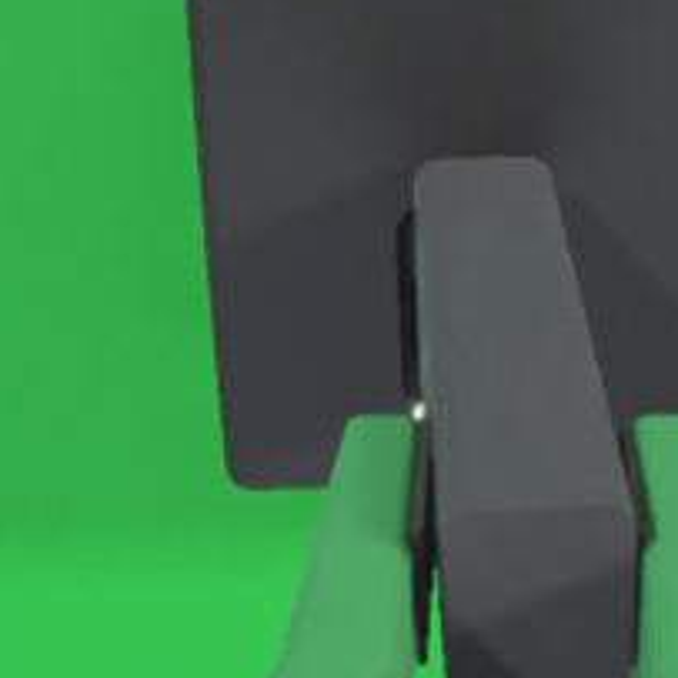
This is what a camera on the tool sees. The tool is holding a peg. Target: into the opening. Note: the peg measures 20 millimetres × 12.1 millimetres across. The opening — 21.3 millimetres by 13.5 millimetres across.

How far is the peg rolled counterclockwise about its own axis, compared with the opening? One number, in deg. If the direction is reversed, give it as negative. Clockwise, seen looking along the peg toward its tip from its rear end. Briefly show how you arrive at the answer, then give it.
Across its tip, its midline runs from (416, 262) to (549, 258)
Matched to the opening, that would run from (416, 263) to (549, 257)
So it's rolled about 1° clockwise
Answer: -1
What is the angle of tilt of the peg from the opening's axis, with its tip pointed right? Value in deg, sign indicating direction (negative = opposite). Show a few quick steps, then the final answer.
Tip at (483, 260)
50 mm back along its center line: (529, 569)
If it were straight, that would be at (515, 557)
The difference has a component of 12.4 px right
At about 14.81 px/mm, that's 12.4 / 14.81 = 0.8 mm
Its rear end leans asin(0.8 / 50) = 1° that way, so its tip points left
Answer: -1
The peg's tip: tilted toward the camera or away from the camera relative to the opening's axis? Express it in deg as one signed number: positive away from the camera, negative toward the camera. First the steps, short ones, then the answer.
If it were straight, the peg would be seen about 24° from end-on
It's seen about 25° from end-on
Its rear end leans 25 - 24 = 1° away from the camera, so its tip points toward the camera
Answer: -1
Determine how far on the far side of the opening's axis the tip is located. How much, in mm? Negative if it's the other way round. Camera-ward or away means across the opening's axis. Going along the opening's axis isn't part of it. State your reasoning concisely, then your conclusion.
Tip at (483, 260), opening at (481, 314)
Gap along the axis ≈ 2.7 mm
Pushed straight in, it lands at (481, 248)
Its miss has a component of 65.7 px toward the camera
Scale that way ≈ 9.86 px/mm
Offset = 65.7 / 9.86 = 6.7 mm
Answer: -6.7
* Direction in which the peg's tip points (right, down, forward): [-0.08, -0.41, 0.91]
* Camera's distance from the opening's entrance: 18.1 cm
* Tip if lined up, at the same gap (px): (483, 327)
